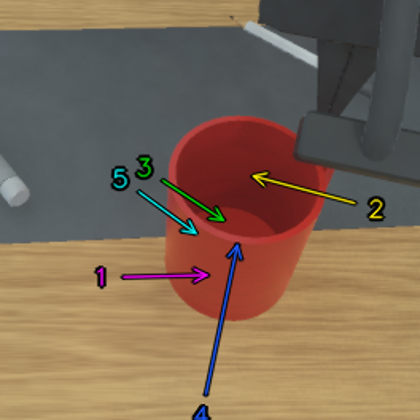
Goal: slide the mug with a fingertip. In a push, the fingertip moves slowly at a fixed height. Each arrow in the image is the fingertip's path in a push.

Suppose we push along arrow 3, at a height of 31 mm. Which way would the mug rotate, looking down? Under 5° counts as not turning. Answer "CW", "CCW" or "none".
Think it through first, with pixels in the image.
The push goes from (162, 180) to (223, 220).
In the image, it goes mostly right.
The center of mass is at (243, 223). Projected to the push's height, it's at (241, 230).
The push's line passes through the center of mass.
Pushing right, through the center of mass, slides it with almost no turn.
Answer: none
